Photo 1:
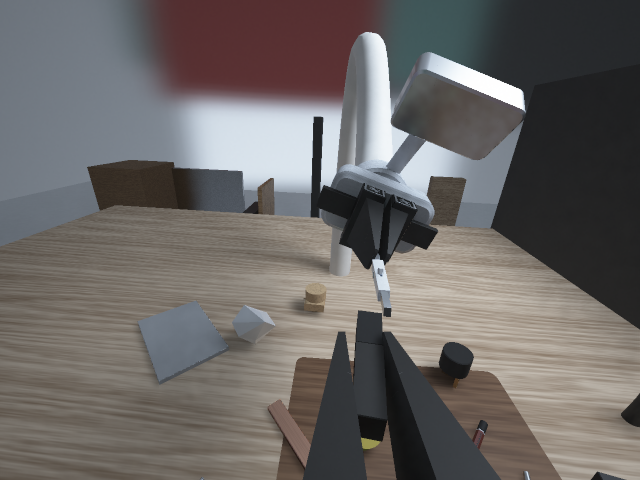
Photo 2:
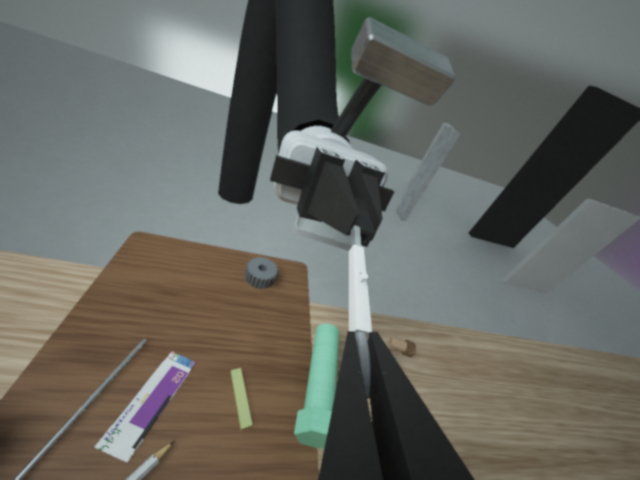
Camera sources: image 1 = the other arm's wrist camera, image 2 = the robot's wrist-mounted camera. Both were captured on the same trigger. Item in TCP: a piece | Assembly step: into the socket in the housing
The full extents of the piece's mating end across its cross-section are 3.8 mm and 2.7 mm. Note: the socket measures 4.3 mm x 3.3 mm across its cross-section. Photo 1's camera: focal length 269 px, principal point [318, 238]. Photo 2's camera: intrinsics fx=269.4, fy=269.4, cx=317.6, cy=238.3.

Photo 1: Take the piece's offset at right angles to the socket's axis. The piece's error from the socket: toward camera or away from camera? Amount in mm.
Toward camera, 3.3 mm.
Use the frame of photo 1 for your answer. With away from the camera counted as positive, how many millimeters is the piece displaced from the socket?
-3.3 mm
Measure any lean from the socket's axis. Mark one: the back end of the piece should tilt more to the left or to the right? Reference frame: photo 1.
right
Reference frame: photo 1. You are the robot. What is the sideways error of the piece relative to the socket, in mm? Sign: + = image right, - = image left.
+6.9 mm
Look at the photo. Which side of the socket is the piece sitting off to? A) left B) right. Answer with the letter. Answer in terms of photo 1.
B
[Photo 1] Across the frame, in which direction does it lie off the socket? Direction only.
right
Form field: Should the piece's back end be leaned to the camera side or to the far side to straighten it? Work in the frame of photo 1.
The back end should be leaned 13° to the camera side.
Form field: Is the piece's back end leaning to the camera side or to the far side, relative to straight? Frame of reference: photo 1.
The back end leans 13° to the far side.
